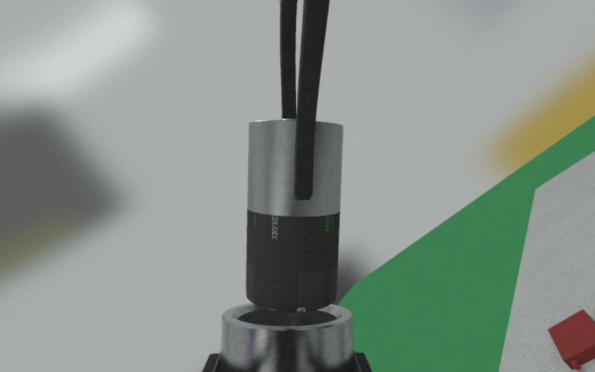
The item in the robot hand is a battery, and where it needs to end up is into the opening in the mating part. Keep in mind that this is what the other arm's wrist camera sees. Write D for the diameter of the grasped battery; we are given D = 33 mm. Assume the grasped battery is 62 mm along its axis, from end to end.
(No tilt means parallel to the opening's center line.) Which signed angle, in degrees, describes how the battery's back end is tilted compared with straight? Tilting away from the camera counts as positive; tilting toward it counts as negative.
-13°
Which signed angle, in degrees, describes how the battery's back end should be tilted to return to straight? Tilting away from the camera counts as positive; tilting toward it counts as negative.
+13°
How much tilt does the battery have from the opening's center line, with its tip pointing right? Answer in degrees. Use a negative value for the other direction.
-1
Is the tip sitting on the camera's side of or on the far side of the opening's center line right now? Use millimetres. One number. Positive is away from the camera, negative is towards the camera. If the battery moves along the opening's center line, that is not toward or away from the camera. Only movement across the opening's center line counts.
2.9
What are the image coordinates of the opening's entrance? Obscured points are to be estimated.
(287, 312)
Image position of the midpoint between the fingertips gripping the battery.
(294, 193)
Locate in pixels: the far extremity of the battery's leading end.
(291, 277)
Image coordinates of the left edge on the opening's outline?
(238, 312)
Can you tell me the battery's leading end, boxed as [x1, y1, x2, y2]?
[245, 277, 336, 313]
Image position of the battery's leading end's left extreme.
(246, 292)
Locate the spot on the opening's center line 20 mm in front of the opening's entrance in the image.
(287, 254)
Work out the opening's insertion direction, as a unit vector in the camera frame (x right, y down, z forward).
[0.00, 0.99, -0.13]
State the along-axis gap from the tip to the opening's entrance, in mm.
6.0
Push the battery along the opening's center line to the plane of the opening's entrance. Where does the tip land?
(291, 310)
